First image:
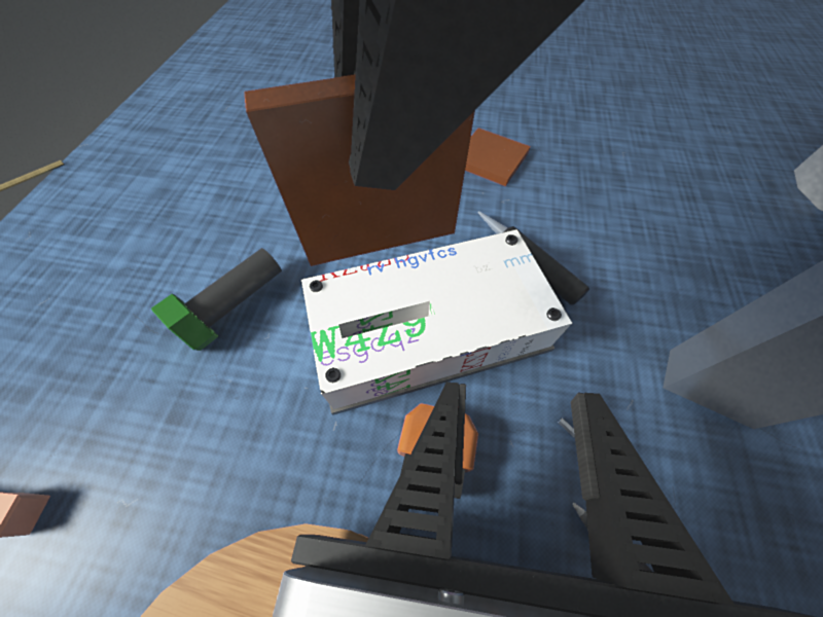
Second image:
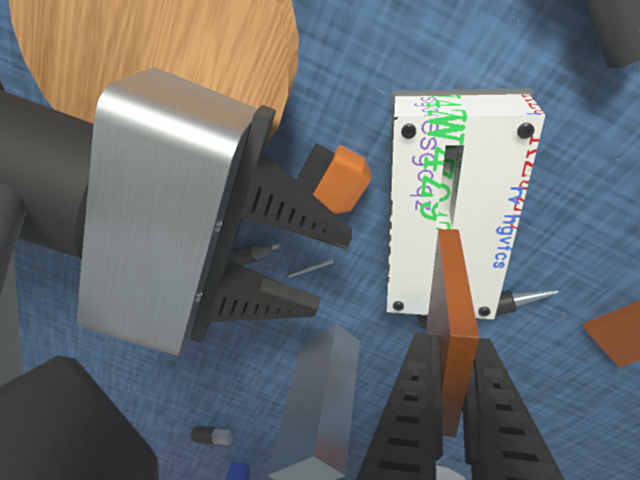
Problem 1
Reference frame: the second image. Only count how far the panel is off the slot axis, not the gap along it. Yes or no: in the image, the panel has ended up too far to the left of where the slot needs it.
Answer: Yes

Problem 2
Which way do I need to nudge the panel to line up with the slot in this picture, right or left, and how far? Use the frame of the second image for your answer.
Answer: Right, 6.8 mm

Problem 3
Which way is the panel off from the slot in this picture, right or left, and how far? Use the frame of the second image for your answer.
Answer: Left, 6.8 mm
